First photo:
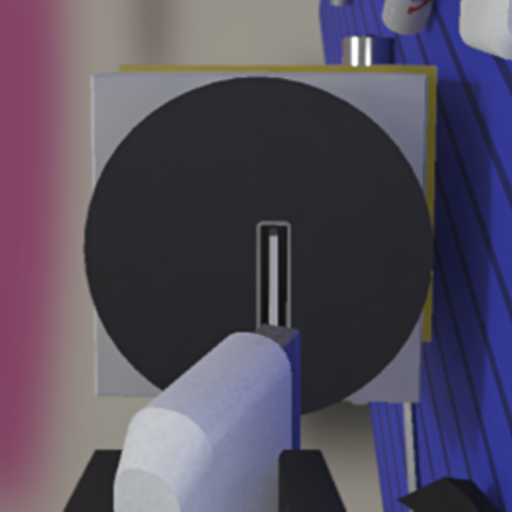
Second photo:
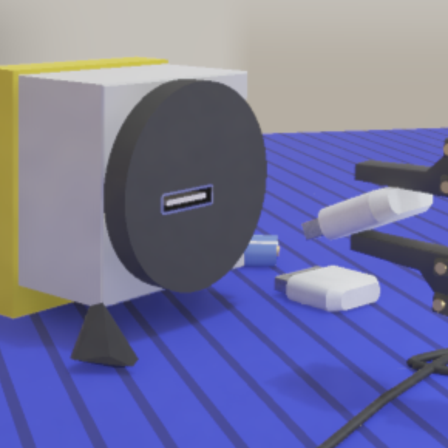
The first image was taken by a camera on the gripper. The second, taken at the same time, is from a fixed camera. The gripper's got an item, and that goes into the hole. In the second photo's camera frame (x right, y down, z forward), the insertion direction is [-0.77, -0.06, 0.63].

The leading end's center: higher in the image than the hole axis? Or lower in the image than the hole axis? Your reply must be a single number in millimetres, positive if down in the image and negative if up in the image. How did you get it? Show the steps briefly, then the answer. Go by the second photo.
Leading end at (328, 225), hole at (188, 199)
Gap along the axis ≈ 82.6 mm
Pushed straight in, it lands at (188, 199)
Its miss has a component of 0.1 px down in the image
Scale that way ≈ 2.1 px/mm
Offset = 0.1 / 2.1 = 0.0 mm
Answer: 0.0
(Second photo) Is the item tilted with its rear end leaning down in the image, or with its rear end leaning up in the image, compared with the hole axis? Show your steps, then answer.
Leading end at (328, 225)
30 mm back along its center line: (380, 207)
If it were straight, that would be at (386, 236)
The difference has a component of 27.2 px up in the image
At about 2.41 px/mm, that's 27.2 / 2.41 = 11.3 mm
Its rear end leans asin(11.3 / 30) = 22° that way, so its leading end points down in the image
Answer: up
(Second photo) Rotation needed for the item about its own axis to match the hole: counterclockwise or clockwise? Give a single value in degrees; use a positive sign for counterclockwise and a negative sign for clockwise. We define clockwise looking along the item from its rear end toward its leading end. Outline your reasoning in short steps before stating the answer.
Across its leading end, its midline runs from (325, 217) to (330, 234)
Matched to the hole, that would run from (325, 217) to (330, 234)
So it's rolled about 0°
Answer: 0
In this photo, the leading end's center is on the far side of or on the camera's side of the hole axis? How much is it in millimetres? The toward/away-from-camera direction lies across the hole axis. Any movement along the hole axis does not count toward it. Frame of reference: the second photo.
0.0 mm
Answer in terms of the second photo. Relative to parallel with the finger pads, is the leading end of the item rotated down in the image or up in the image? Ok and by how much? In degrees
down, 26°
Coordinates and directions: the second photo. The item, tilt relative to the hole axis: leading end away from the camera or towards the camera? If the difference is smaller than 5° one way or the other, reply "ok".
away
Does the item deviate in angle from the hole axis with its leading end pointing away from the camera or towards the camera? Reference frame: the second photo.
away
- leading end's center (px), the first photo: (282, 414)
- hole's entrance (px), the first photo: (273, 282)
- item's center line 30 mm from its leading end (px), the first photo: (206, 507)
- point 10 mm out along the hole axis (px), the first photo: (274, 293)
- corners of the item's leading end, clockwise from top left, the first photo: (262, 322), (301, 329), (301, 505), (263, 495)
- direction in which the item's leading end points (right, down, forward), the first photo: [0.44, -0.11, 0.89]
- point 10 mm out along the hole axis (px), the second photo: (203, 202)
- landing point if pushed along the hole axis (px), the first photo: (273, 282)
